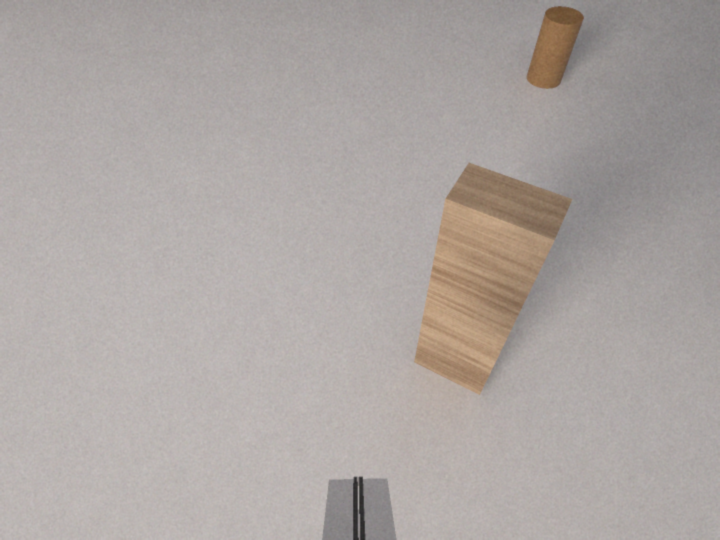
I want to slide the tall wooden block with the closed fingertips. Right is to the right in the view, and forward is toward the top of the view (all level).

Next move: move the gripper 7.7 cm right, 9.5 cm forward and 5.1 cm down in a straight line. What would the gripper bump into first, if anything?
The tall wooden block
